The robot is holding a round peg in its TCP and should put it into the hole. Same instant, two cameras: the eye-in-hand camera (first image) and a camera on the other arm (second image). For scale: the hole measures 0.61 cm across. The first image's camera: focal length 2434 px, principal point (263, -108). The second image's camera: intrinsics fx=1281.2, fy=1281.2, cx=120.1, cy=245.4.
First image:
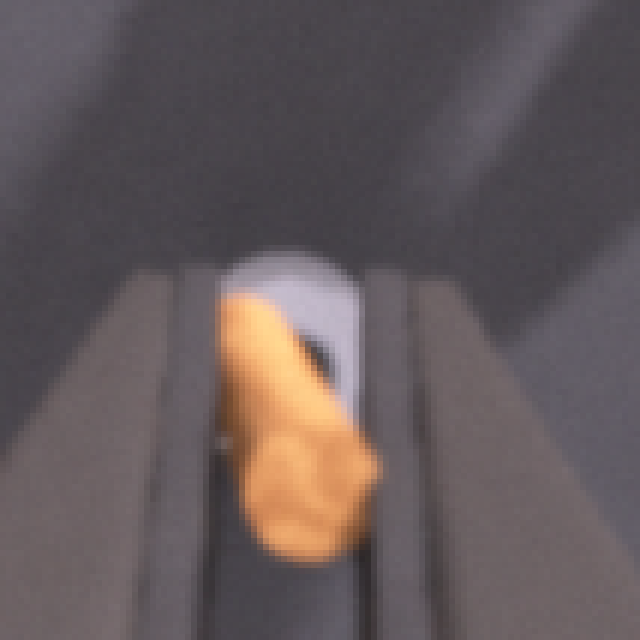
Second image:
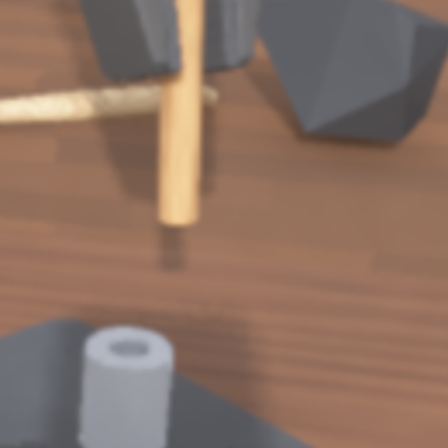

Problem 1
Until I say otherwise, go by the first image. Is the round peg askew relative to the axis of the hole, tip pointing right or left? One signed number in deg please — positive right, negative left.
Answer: -4
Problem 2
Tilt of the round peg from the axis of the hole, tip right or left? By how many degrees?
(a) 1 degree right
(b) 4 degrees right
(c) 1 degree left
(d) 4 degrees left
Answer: d
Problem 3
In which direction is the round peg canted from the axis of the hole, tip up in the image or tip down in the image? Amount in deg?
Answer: 0 degrees
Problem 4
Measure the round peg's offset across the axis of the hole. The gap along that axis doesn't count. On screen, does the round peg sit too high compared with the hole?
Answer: Yes
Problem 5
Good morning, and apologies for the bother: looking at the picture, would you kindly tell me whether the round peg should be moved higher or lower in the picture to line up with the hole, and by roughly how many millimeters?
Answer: Lower, by 5.6 mm
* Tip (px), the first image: (241, 345)
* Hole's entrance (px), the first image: (288, 378)
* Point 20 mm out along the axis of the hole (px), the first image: (293, 432)
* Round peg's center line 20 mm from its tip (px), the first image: (269, 402)
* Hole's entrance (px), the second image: (129, 346)
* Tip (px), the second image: (178, 216)
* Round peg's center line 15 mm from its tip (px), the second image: (180, 116)
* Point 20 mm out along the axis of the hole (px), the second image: (138, 224)
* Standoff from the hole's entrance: 22.8 mm
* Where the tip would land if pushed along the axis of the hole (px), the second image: (166, 358)
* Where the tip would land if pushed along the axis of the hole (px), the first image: (242, 296)
